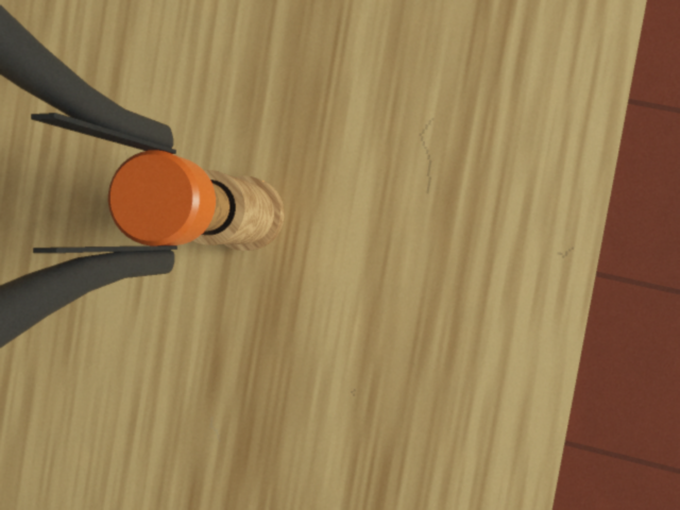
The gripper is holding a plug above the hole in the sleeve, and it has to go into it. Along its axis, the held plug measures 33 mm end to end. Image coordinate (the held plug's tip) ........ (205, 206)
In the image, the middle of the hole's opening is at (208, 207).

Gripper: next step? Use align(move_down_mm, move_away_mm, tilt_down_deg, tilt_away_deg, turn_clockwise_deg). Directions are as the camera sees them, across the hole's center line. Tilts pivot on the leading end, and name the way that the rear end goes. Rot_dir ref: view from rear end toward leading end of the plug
align(0.0, -0.3, 0, 0, 0)
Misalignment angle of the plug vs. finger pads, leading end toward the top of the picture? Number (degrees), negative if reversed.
0
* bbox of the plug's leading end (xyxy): [182, 182, 229, 230]
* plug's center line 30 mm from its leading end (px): (157, 198)
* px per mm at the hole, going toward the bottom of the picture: 3.9
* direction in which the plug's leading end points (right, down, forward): [0.12, -0.02, 0.99]
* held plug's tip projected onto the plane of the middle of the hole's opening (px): (207, 207)
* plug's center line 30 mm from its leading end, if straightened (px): (157, 198)
